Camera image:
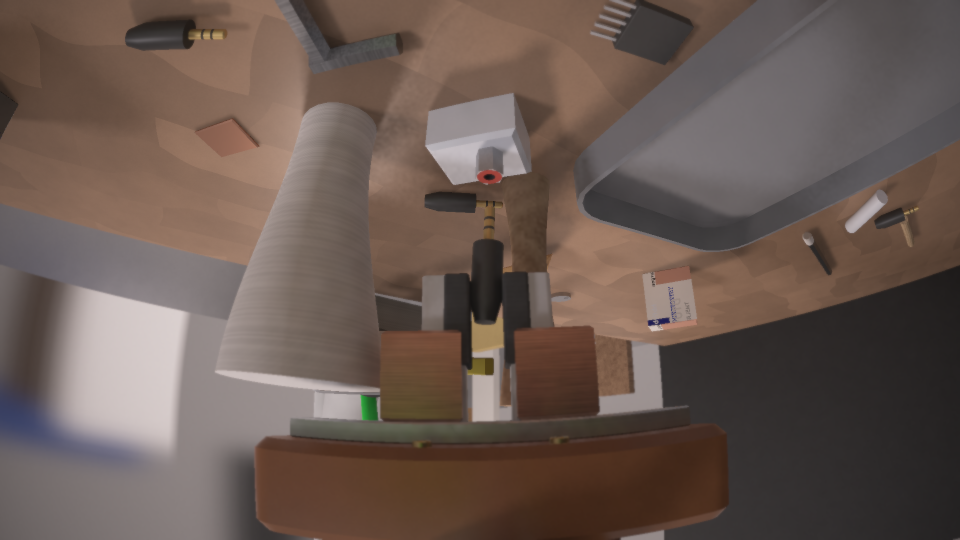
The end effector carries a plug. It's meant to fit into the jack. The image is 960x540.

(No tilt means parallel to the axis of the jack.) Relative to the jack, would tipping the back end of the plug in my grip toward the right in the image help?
Yes
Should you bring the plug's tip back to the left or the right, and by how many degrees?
The left, 2°
